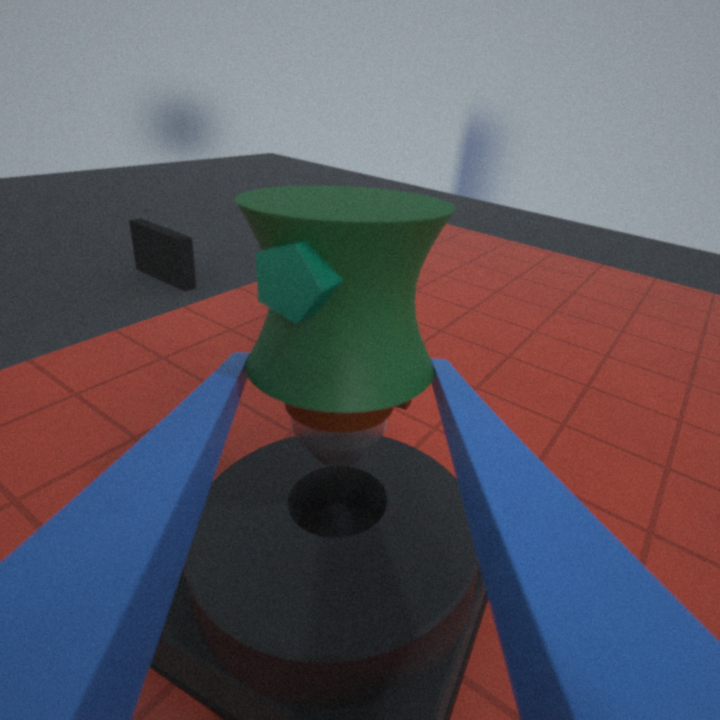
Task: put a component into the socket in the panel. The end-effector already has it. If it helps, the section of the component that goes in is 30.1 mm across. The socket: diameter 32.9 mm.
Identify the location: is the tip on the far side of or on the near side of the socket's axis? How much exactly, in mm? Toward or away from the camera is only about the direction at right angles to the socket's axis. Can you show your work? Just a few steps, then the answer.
Tip at (337, 450), socket at (337, 498)
Gap along the axis ≈ 15.9 mm
Pushed straight in, it lands at (338, 488)
Its miss has a component of 10.8 px to the far side
Scale that way ≈ 2.11 px/mm
Offset = 10.8 / 2.11 = 5.1 mm
=> far side, 5.1 mm

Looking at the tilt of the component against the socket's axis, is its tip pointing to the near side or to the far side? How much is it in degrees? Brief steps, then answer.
Tip at (337, 450)
50 mm back along its center line: (342, 304)
If it were straight, that would be at (334, 306)
The difference has a component of 1.8 px to the far side
At about 1.34 px/mm, that's 1.8 / 1.34 = 1.3 mm
Its tail end leans asin(1.3 / 50) = 1° that way, so its tip points to the near side
=> near side, 1°

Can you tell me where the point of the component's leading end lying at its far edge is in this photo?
(337, 435)

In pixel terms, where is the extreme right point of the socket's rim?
(387, 496)

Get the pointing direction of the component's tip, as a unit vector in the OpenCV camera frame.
[-0.05, 0.90, 0.44]

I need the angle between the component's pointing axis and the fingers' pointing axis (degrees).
90°

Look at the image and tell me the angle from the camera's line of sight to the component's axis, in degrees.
53°
